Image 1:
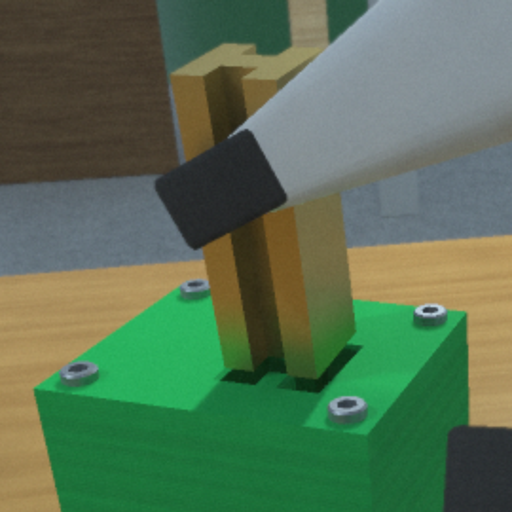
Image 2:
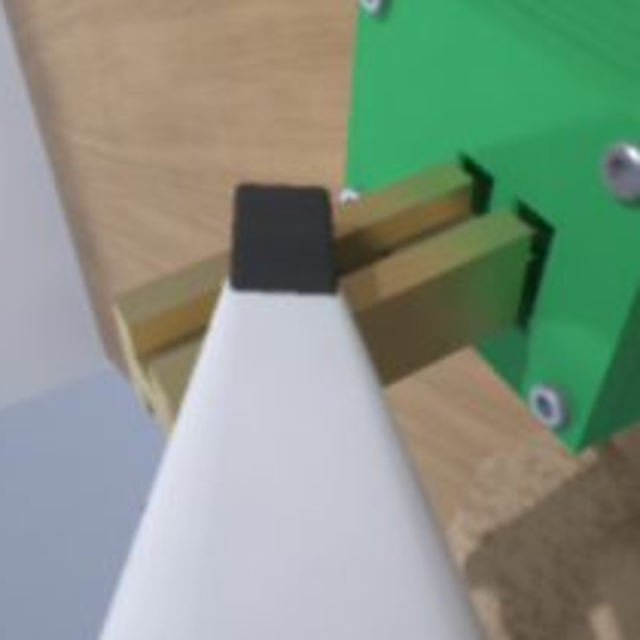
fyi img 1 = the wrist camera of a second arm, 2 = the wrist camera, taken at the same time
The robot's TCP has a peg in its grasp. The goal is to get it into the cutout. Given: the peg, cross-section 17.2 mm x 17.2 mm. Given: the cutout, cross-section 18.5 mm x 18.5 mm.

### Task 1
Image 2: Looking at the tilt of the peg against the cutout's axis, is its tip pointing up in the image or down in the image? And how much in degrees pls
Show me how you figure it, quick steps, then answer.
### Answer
Tip at [482, 240]
30 mm back along its center line: [291, 326]
If it were straight, that would be at [292, 315]
The difference has a component of 10.6 px down in the image
At about 8.0 px/mm, that's 10.6 / 8.0 = 1.3 mm
Its back end leans asin(1.3 / 30) = 2° that way, so its tip points up in the image
Answer: up, 2 degrees

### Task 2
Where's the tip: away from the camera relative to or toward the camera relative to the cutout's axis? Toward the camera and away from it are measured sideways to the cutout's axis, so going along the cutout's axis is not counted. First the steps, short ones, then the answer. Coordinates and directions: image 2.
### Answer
Image 2: tip at [482, 240], cutout at [491, 242]
Image 1: tip at [291, 349], cutout at [290, 362]
Let g be the gap along the axis, d the offset away from image 2's camera, and s the offset downward in image 2
s ≈ -0.7 mm
In image 2 it looks 1.1 mm out along the axis: 0.83 g + 0.56 d = 1.1
In image 1 it looks 0.5 mm across the axis (right is positive): -0.92 d + 0.39 s = 0.5
Solving: g = 1.9 mm, d = -0.8 mm
Answer: toward

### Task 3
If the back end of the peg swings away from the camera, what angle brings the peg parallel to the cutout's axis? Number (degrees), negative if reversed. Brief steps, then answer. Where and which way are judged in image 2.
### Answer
If it were straight, the peg would be seen about 56° from end-on
It's seen about 60° from end-on
Its back end leans 60 - 56 = 4° away from the camera, so its tip points toward the camera
Answer: -4

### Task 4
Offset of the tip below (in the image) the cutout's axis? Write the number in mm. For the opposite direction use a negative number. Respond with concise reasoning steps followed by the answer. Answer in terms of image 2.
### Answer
Tip at [482, 240], cutout at [491, 242]
Gap along the axis ≈ 2.0 mm
Pushed straight in, it lands at [493, 236]
Its miss has a component of 5.0 px up in the image
Scale that way ≈ 7.25 px/mm
Offset = 5.0 / 7.25 = 0.7 mm
Answer: -0.7
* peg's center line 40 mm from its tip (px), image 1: [258, 123]
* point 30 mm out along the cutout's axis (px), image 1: [272, 194]
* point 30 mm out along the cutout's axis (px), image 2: [305, 315]
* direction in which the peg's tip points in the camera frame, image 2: [0.88, -0.35, 0.32]
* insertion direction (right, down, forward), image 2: [0.88, -0.30, 0.37]
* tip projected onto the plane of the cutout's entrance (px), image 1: [293, 359]

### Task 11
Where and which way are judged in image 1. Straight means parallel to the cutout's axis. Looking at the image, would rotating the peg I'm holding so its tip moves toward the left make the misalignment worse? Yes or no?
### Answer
No

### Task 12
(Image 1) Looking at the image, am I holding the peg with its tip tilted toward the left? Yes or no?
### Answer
No
